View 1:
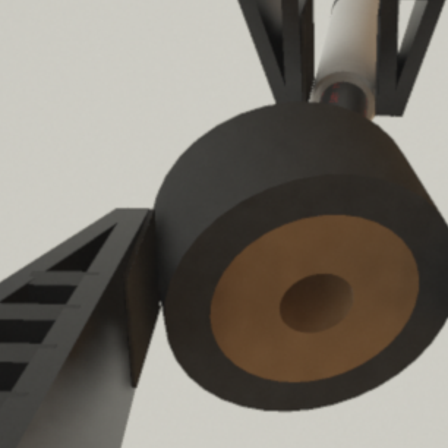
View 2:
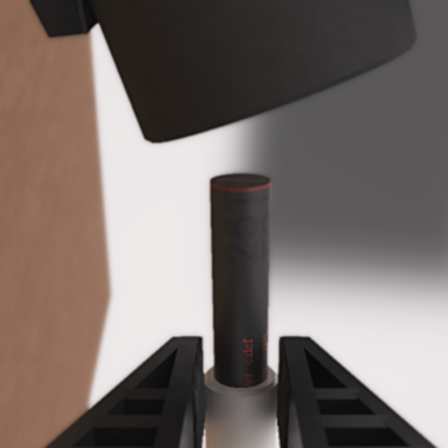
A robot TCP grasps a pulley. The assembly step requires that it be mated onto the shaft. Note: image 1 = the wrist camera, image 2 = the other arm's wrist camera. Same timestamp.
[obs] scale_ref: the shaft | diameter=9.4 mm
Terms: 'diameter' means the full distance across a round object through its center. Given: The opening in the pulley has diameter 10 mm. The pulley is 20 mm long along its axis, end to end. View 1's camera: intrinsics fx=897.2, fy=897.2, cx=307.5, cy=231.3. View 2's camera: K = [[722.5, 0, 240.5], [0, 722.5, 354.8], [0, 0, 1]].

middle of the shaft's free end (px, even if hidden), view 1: [328, 191]
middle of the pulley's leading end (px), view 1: [285, 219]
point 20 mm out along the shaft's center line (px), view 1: [316, 262]
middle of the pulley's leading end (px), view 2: [277, 94]
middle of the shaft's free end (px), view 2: [240, 180]
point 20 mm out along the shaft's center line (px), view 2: [239, 35]
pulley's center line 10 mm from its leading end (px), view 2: [254, 19]
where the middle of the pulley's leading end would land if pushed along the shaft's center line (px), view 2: [276, 183]
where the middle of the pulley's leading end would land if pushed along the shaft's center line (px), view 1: [295, 178]
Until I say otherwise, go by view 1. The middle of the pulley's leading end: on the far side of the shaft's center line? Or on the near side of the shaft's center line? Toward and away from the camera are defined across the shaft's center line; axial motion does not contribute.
near side
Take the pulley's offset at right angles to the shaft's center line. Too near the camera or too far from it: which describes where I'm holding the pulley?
Too near the camera.
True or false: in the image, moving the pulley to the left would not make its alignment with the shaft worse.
False
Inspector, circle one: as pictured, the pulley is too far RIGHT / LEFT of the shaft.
Left
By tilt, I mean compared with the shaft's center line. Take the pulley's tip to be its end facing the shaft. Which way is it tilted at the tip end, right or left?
left
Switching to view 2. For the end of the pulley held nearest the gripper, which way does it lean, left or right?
left
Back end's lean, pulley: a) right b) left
b
